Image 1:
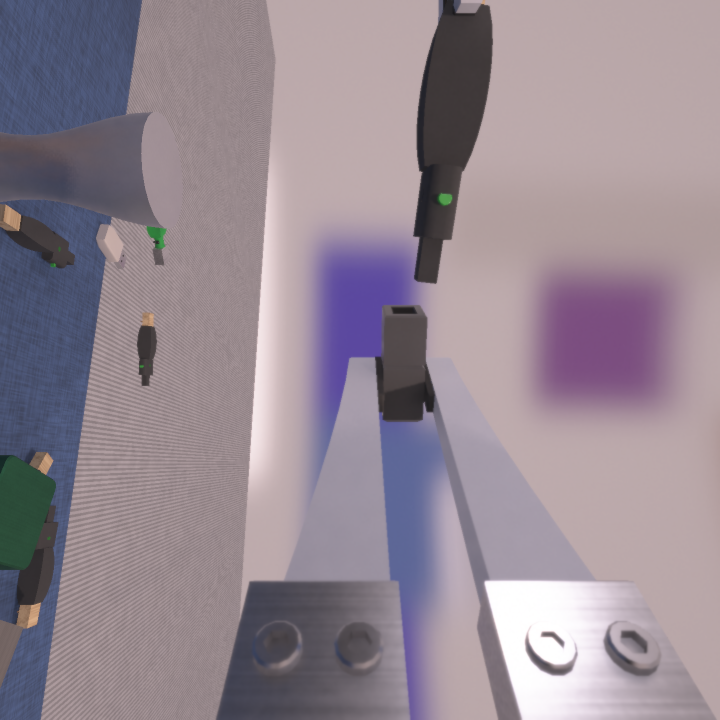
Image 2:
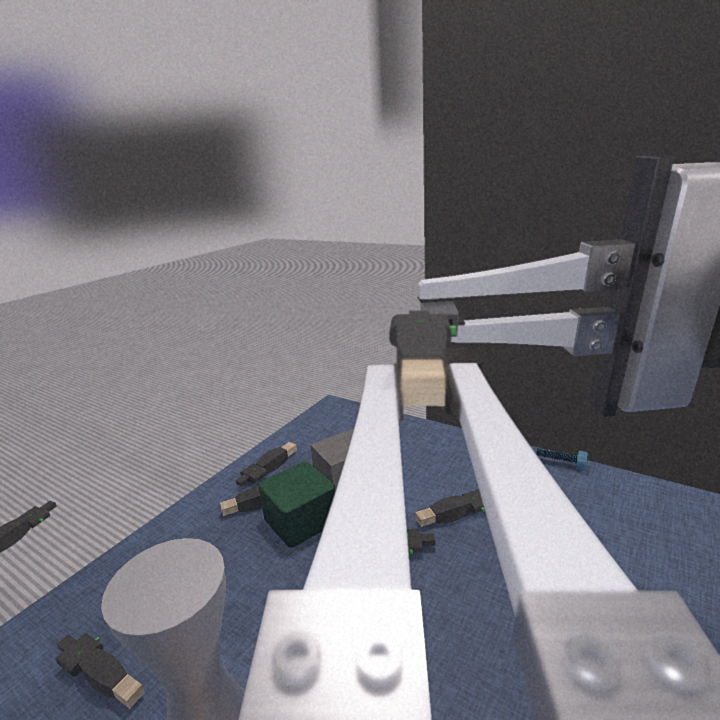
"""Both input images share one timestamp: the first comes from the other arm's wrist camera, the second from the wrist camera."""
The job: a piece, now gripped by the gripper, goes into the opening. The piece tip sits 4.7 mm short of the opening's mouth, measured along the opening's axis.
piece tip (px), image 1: [424, 281]
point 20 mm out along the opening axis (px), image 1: [406, 211]
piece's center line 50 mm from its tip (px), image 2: [421, 367]
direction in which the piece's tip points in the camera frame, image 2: [0.10, -0.33, 0.94]
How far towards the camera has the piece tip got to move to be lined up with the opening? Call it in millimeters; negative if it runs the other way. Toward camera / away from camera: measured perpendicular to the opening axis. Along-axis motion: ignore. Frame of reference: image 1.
9.0
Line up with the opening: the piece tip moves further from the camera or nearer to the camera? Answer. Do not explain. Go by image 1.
nearer
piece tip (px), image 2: [419, 316]
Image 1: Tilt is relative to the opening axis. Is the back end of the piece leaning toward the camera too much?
No
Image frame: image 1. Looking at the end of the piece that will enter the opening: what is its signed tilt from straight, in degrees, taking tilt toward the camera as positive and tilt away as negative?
5°
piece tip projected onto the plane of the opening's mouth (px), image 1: [423, 301]
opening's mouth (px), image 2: [442, 325]
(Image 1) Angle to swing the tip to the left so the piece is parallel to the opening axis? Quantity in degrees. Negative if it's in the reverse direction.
-6
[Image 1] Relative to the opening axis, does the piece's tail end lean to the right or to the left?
right
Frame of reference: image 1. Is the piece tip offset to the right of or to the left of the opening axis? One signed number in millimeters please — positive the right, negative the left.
4.4
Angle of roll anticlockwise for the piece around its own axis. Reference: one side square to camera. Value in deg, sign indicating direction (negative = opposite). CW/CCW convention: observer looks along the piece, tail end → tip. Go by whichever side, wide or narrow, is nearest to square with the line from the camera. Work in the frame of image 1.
9
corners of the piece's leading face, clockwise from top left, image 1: [413, 279], [431, 281], [436, 284], [417, 281]
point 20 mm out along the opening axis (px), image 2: [450, 349]
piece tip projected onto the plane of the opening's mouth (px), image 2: [418, 311]
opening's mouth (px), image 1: [403, 310]
